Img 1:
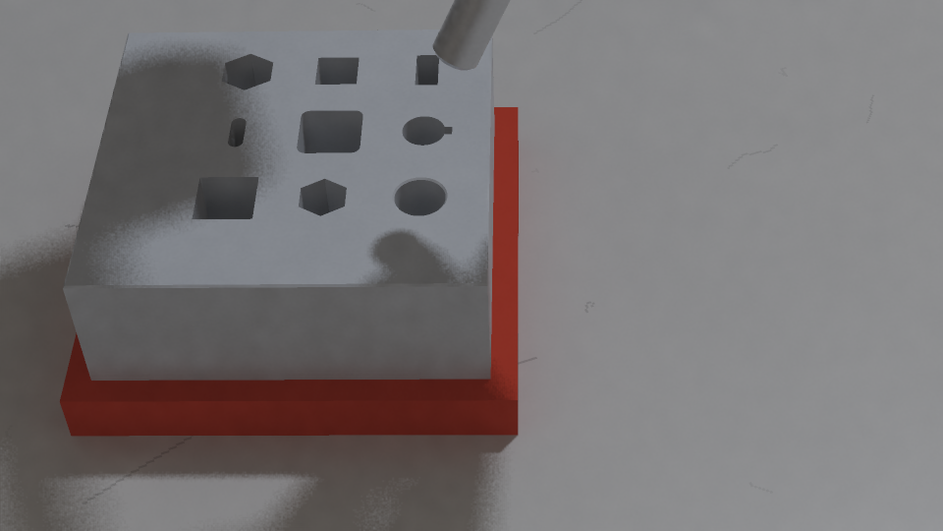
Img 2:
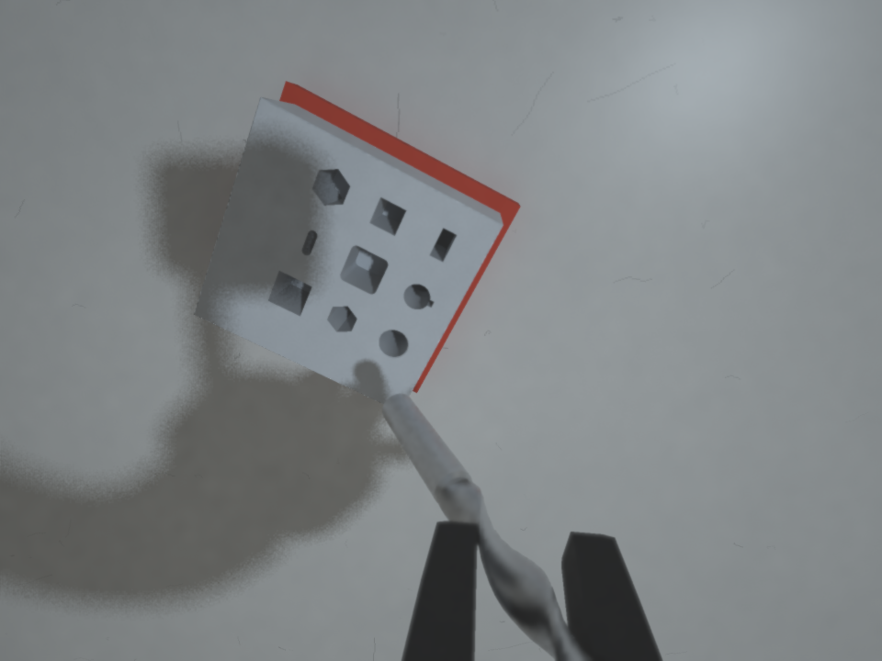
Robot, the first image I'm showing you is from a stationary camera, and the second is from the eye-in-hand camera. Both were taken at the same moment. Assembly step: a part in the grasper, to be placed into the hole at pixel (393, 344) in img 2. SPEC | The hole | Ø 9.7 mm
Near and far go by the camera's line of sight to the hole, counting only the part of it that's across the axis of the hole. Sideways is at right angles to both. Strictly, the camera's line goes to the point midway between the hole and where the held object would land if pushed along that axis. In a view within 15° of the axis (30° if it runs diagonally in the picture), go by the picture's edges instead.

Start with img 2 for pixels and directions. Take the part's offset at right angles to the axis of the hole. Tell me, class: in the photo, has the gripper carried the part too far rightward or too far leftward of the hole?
It has carried it too far rightward.
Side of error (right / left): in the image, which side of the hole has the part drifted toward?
Right
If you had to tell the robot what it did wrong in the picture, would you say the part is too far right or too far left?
I'd say it's too far right.
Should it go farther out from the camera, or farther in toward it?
Farther in toward the camera, 1 mm.
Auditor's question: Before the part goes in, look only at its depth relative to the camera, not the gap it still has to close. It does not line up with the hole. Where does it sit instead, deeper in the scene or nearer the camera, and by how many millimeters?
Deeper in the scene, 1 mm
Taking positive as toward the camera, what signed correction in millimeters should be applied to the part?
+1 mm
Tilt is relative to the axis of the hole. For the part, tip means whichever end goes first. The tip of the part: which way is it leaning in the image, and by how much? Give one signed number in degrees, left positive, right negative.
27°
